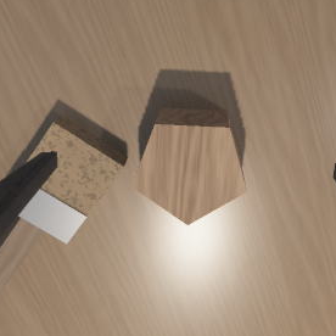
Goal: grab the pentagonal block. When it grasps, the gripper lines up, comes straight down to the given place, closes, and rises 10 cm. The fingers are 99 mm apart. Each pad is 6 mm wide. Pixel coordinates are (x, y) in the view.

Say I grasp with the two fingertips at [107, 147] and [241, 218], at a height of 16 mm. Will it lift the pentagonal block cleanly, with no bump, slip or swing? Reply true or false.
true
